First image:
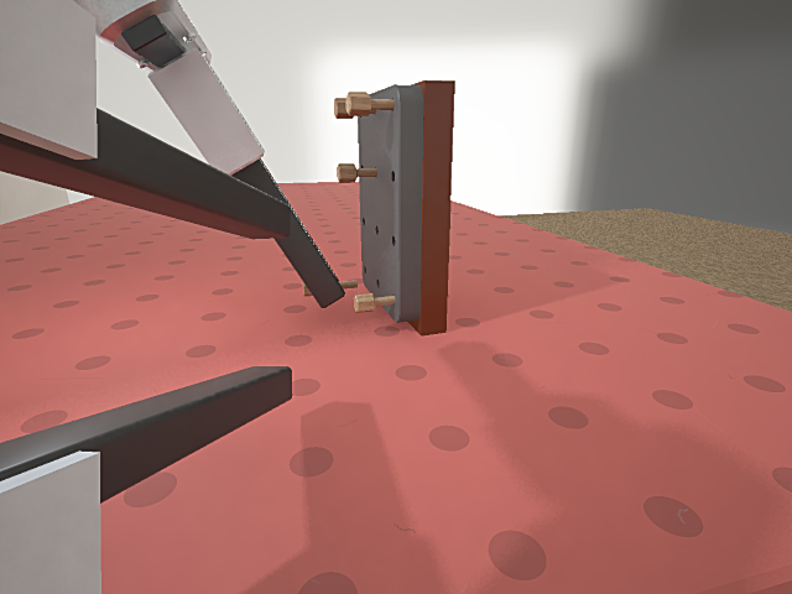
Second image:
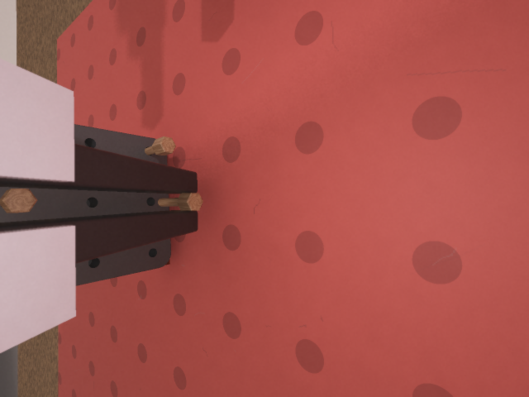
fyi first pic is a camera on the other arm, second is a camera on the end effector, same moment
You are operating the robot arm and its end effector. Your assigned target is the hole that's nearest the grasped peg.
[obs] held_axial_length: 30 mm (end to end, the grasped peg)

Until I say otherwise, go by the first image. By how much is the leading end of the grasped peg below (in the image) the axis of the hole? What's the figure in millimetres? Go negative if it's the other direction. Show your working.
Leading end at (357, 283), hole at (378, 283)
Gap along the axis ≈ 11.9 mm
Pushed straight in, it lands at (377, 281)
Its miss has a component of 1.6 px toward the top of the picture
Scale that way ≈ 1.77 px/mm
Offset = 1.6 / 1.77 = 0.9 mm
Answer: -0.9
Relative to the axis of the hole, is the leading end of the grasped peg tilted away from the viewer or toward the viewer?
Toward
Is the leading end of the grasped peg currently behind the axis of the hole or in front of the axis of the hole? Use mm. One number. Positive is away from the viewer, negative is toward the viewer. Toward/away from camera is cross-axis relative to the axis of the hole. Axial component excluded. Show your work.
The first image: leading end at (357, 283), hole at (378, 283)
The second image: leading end at (161, 202), hole at (150, 201)
Let g be the gap along the axis, d the offset away from the first image's camera, and s the offset downward in the first image
s ≈ -0.9 mm
In the first image it looks 11.7 mm out along the axis: 0.97 g + 0.26 d = 11.7
In the second image it looks 1.0 mm across the axis (down is positive): 0.98 d - 0.22 s = 1.0
Solving: g = 11.8 mm, d = 0.8 mm
Answer: 0.8
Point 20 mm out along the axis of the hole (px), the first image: (343, 287)
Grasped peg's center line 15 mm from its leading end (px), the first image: (330, 286)
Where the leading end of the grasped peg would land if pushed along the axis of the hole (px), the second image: (149, 203)
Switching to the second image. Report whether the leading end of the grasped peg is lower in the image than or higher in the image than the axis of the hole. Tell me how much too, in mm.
1.0 mm lower
